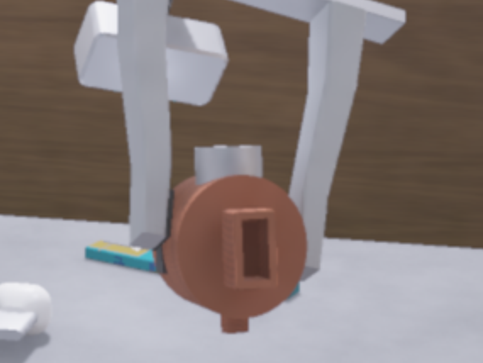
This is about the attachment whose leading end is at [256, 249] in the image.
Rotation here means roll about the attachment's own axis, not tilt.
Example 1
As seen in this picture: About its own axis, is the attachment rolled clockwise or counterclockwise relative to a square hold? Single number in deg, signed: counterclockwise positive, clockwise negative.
14.9
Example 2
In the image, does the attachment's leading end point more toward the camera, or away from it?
toward
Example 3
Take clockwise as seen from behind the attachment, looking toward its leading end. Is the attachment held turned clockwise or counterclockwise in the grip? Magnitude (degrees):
14.9° clockwise
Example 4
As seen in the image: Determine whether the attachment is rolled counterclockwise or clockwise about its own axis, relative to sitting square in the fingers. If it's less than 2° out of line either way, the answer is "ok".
counterclockwise
